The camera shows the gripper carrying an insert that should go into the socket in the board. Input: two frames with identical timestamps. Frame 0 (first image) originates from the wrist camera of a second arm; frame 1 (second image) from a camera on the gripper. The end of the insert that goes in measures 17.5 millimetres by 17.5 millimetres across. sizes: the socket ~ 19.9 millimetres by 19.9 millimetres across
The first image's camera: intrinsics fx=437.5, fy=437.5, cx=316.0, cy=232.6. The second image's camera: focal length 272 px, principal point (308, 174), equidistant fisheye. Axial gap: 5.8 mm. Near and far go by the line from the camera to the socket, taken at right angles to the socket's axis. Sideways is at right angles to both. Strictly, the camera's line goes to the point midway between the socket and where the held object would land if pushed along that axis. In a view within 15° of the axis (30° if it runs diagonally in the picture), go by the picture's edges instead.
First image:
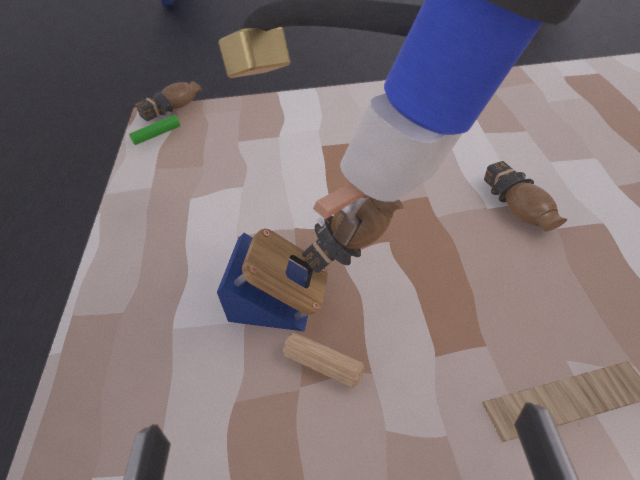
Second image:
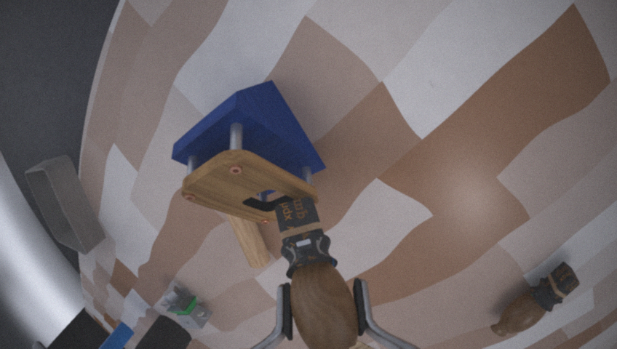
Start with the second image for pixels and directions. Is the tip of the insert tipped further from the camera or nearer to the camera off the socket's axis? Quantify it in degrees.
Further, 5.3°

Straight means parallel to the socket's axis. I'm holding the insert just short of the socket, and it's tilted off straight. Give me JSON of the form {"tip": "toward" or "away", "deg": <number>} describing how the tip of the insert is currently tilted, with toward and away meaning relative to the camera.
{"tip": "away", "deg": 5.3}

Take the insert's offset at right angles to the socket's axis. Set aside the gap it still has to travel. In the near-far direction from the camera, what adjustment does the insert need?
Move it farther from the camera.

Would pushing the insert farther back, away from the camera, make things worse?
No

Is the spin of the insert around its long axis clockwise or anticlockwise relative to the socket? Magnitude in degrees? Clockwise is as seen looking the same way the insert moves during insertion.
Clockwise, 30.5°

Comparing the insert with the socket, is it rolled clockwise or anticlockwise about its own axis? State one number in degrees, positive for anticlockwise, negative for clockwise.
-30.5

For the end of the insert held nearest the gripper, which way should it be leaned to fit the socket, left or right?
left

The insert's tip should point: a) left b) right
b

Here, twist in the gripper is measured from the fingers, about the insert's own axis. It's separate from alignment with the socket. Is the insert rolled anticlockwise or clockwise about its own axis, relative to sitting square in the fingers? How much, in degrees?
Anticlockwise, 2.2°
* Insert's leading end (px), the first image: (314, 259)
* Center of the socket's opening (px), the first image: (299, 271)
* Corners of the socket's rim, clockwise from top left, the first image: (290, 252), (313, 267), (308, 290), (284, 276)
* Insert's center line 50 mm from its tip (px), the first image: (364, 217)
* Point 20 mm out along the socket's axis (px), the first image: (317, 259)
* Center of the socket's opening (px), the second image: (268, 201)
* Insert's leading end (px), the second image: (295, 208)
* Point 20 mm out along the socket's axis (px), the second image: (271, 242)
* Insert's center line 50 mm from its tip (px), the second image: (325, 316)
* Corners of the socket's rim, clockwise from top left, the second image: (238, 202), (269, 188), (297, 200), (267, 212)
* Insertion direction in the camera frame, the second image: [-0.13, -0.86, 0.49]
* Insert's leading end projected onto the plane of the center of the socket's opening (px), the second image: (294, 197)
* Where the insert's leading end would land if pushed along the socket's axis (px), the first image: (309, 263)

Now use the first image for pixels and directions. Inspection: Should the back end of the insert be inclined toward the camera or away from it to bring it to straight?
The back end should be inclined 7.7° toward the camera.

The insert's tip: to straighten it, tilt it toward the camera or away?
Away, by 7.7°.
